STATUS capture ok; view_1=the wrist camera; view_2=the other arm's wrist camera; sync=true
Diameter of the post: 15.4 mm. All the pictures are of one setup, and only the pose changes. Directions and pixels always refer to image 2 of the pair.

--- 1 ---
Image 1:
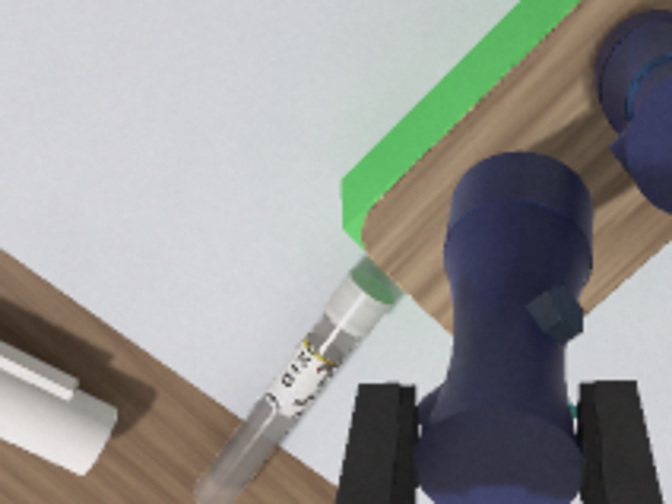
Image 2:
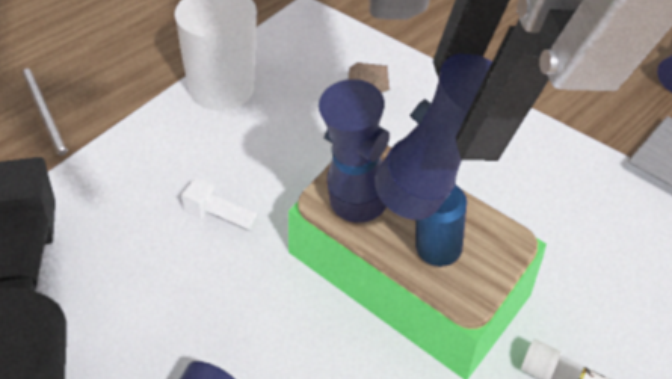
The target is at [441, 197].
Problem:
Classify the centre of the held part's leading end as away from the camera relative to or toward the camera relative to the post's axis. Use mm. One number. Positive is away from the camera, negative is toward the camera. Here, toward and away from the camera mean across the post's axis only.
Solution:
-1.8
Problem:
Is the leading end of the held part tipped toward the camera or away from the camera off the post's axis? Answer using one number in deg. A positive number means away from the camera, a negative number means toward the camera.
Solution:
0
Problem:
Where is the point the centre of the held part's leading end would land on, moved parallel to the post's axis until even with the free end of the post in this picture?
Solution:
[408, 200]
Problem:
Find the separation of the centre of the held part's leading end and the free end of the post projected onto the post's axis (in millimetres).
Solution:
6.6 mm

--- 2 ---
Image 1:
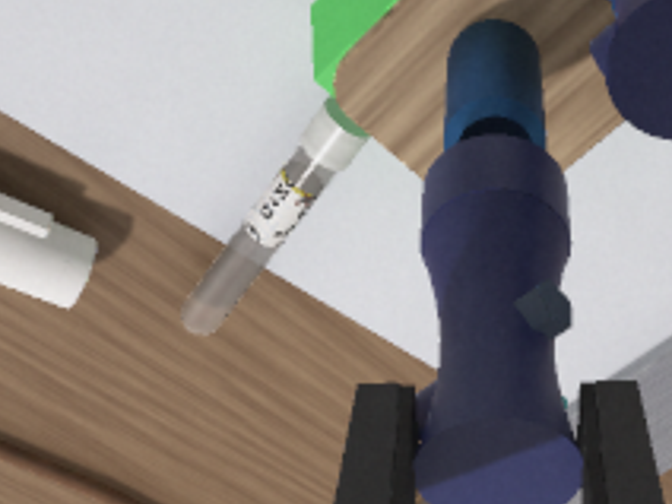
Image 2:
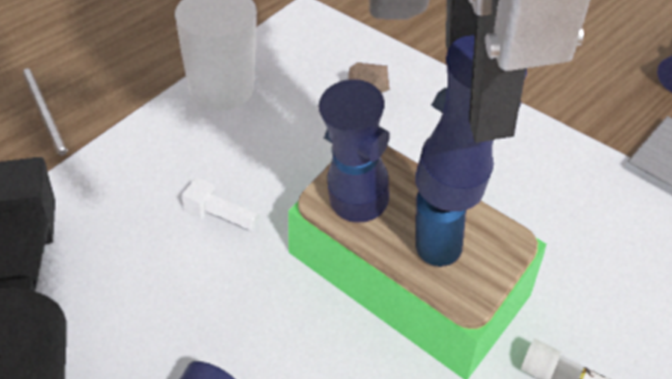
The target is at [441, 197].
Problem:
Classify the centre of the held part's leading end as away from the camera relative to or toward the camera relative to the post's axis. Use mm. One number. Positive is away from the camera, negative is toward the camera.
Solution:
0.5
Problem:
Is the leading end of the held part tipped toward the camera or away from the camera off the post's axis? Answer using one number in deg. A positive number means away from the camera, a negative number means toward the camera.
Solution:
-2
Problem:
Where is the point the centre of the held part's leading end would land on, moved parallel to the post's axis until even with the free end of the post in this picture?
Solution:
[449, 196]
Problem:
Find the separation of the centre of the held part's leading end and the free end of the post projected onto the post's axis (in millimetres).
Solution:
7.7 mm

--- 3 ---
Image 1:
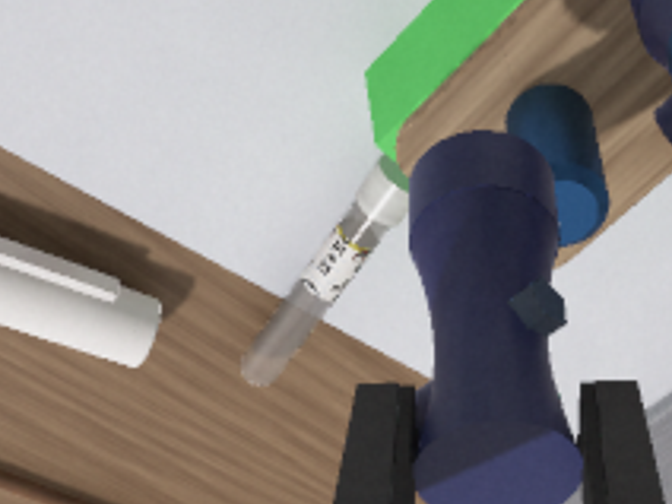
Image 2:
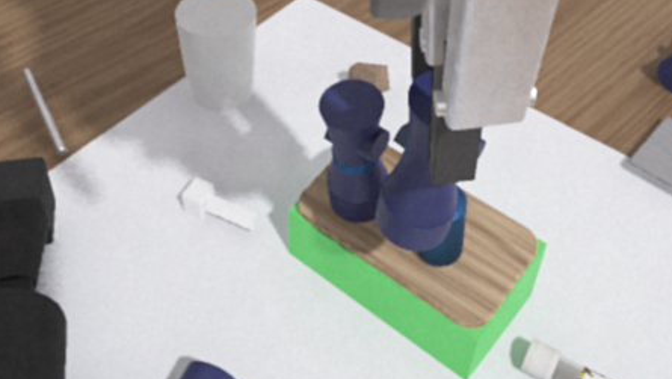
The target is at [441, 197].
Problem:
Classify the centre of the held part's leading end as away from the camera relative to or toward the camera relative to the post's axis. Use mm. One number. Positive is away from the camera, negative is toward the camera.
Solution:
-14.4
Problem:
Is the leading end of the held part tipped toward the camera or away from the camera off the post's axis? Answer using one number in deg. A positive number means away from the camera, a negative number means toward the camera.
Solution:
-3
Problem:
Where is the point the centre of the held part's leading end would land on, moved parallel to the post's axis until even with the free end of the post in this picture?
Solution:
[412, 237]
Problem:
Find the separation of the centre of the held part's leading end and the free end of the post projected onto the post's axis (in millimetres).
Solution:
10.1 mm
